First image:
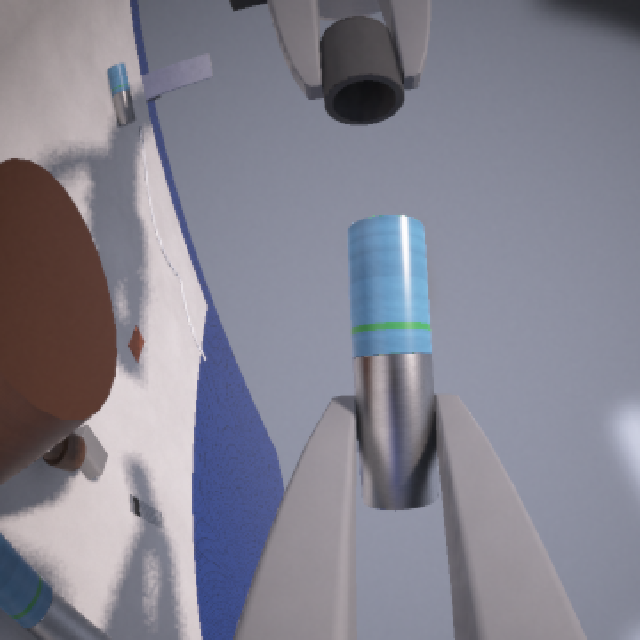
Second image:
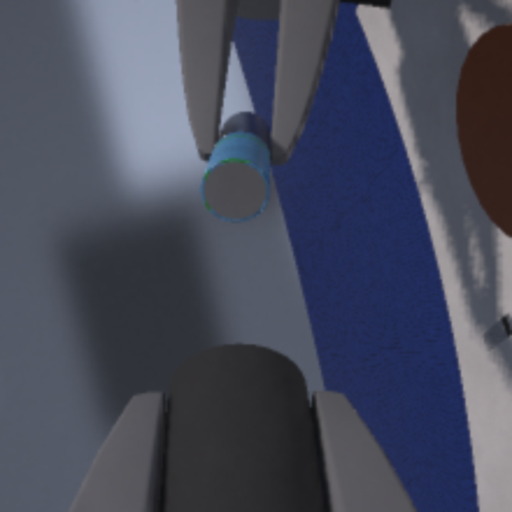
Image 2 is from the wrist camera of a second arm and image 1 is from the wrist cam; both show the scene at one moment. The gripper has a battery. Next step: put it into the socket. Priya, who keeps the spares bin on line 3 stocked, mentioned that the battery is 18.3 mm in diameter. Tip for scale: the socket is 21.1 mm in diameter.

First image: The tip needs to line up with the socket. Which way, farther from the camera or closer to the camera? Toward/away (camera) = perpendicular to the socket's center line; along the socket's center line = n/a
farther

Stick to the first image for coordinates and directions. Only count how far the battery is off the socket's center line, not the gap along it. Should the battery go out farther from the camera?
Yes

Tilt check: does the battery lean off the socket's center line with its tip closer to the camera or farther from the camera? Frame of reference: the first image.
closer
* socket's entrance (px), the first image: [364, 101]
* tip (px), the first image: [385, 228]
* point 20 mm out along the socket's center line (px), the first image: [371, 144]
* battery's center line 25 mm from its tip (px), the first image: [390, 329]
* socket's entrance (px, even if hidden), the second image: [238, 393]
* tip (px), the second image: [235, 191]
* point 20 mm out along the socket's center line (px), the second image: [235, 327]
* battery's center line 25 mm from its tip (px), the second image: [240, 164]
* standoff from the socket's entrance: 58.7 mm
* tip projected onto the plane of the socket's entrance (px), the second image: [242, 335]
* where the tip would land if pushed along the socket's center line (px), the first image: [361, 71]

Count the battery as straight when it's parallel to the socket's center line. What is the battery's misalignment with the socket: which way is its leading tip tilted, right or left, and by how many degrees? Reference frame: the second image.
Left, 5 degrees
